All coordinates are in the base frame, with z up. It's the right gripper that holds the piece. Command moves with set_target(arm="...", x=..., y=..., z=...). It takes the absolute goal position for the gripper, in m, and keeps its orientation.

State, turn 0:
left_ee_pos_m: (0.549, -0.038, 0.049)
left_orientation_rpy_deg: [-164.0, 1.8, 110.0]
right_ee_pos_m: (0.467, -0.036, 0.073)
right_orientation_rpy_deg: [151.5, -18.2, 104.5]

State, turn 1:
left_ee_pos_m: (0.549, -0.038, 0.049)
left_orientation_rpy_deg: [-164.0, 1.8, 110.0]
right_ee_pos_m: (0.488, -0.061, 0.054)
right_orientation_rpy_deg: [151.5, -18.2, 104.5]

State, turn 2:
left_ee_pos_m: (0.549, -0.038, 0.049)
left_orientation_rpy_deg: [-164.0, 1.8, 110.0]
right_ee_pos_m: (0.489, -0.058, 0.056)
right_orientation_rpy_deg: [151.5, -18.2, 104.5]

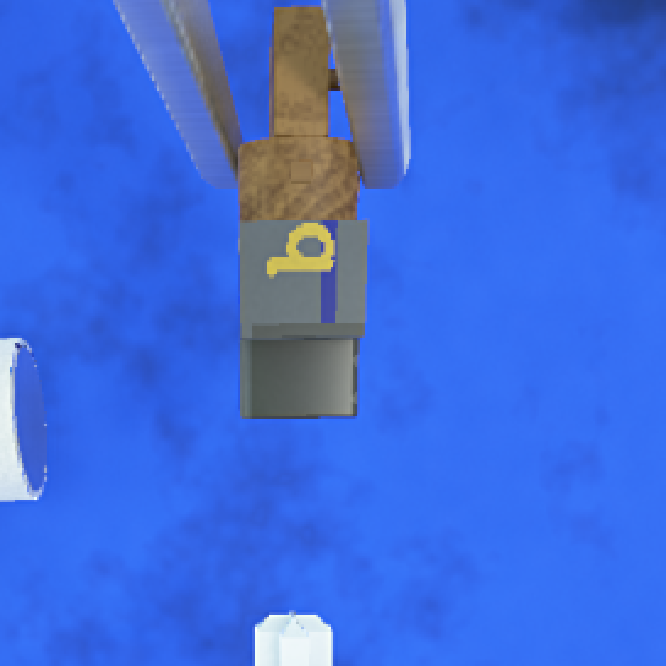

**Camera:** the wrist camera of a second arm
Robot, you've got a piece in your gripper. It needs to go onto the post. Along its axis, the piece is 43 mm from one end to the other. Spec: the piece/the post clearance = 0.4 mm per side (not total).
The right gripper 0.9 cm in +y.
set_target(arm="right", x=0.489, y=-0.049, z=0.056)
